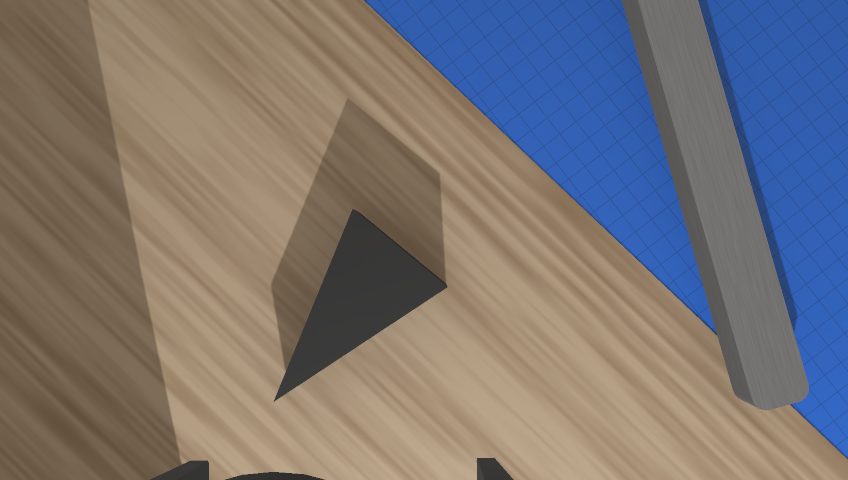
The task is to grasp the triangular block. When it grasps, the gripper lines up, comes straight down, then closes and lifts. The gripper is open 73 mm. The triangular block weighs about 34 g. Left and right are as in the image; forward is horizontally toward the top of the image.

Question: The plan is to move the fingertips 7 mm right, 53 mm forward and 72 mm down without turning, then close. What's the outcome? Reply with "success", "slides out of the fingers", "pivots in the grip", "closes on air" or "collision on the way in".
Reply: success
